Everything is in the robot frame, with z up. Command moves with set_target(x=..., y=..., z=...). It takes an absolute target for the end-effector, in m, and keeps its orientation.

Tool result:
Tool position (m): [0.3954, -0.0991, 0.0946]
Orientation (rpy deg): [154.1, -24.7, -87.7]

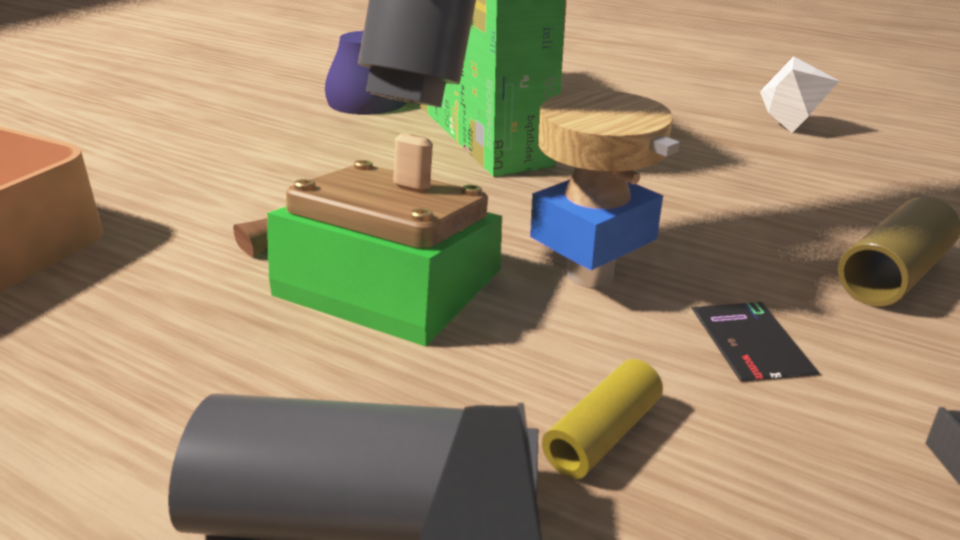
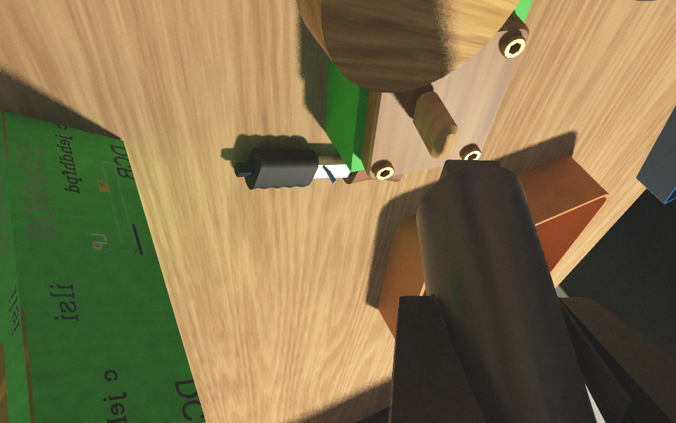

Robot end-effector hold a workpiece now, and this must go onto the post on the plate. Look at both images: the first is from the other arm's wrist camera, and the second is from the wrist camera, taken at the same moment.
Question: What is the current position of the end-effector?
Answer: [0.3954, -0.0991, 0.0946]
